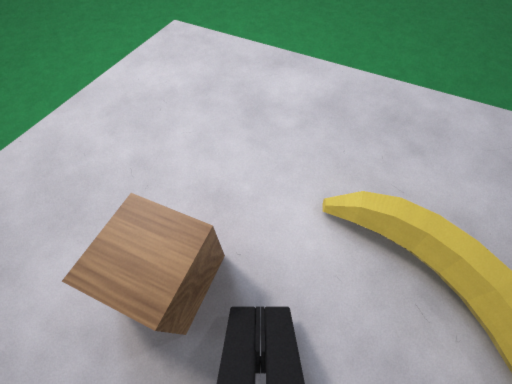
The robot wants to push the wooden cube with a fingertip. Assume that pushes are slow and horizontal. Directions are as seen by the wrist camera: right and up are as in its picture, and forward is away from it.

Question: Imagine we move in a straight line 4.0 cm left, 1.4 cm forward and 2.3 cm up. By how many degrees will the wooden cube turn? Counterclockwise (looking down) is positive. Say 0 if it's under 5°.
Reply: 17

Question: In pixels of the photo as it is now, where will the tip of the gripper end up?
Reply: (191, 265)

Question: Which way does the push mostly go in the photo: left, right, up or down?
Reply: left
